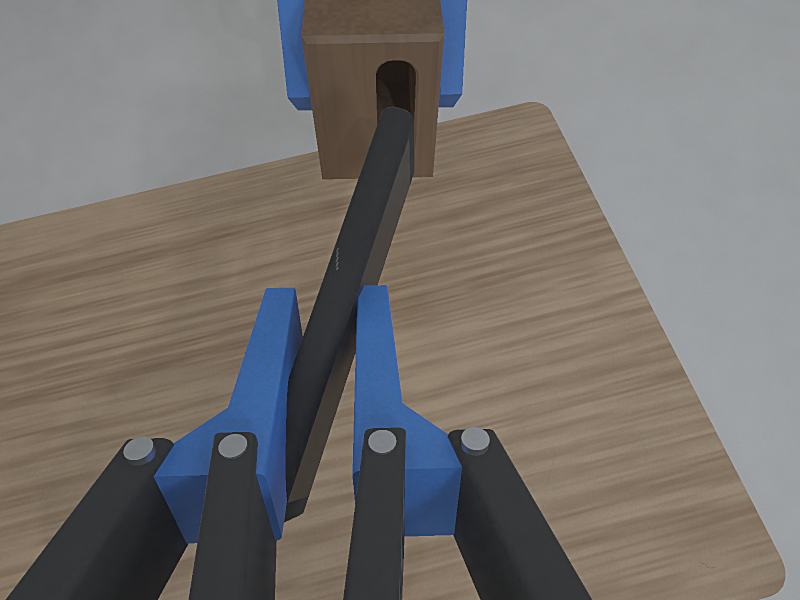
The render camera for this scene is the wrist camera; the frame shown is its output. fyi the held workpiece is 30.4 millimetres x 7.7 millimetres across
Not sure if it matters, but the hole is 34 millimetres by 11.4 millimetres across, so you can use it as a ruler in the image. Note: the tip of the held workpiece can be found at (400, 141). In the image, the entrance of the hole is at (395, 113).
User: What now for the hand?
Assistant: Tilt the held workpiece's back end 19 degrees to the right and 17 degrees toward the viewer, pivoting on its tip. Move the held workpiece 14 mm away from the viewer. Then guide it straight in.

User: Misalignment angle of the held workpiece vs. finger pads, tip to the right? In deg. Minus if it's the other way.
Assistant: 19

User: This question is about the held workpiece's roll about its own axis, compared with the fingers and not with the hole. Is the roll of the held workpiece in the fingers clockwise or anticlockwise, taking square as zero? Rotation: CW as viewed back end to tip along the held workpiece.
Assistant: anticlockwise
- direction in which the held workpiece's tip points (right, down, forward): [0.29, -0.93, 0.23]
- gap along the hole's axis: 28 mm
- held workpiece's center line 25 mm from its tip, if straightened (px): (404, 217)
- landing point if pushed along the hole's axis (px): (396, 71)
